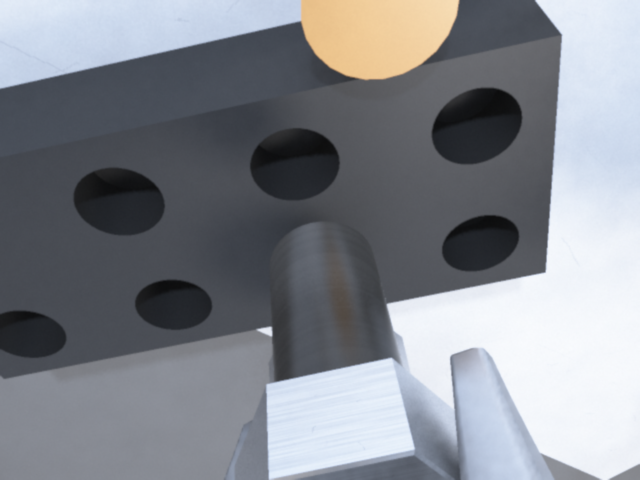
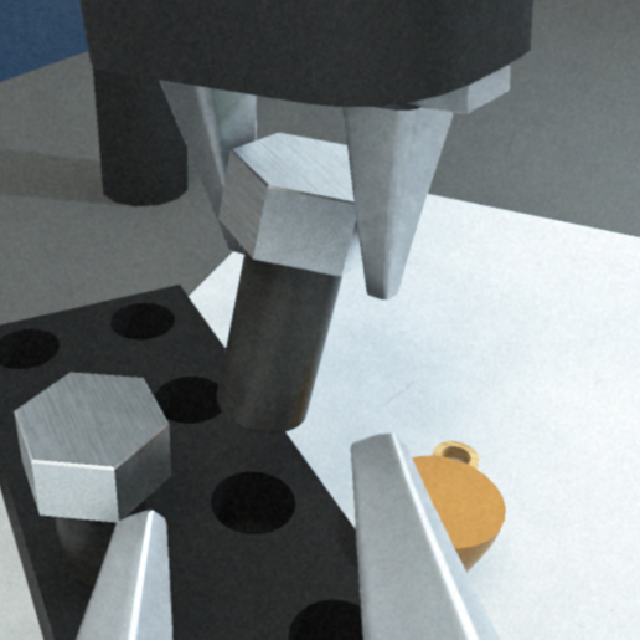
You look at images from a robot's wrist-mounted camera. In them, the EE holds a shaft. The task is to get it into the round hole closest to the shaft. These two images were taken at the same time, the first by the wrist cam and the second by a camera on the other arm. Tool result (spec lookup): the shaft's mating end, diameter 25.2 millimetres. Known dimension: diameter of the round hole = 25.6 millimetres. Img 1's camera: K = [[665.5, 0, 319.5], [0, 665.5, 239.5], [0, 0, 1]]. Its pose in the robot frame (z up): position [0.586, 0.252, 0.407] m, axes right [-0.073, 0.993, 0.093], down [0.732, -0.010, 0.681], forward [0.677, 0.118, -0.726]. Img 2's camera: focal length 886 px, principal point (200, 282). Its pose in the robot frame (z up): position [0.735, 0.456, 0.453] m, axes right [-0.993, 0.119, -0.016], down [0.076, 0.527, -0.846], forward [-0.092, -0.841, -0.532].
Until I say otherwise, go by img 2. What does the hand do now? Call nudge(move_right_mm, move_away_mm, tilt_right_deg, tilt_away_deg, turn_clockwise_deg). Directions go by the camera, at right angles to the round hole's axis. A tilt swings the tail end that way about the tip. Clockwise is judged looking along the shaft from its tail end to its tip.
nudge(-1.7, 3.4, -9, -3, 0)
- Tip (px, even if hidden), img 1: (321, 263)
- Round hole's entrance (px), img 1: (295, 166)
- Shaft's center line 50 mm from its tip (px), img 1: (346, 425)
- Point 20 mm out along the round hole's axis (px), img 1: (300, 211)
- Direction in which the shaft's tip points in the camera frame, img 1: [-0.09, -0.55, 0.83]
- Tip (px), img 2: (261, 406)
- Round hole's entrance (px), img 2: (253, 501)
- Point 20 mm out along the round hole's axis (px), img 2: (254, 452)
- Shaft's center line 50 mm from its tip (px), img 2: (297, 246)
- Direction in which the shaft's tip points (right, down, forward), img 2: [-0.15, 0.86, 0.50]
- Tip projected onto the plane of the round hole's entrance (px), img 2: (258, 510)
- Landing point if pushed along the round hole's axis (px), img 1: (308, 163)
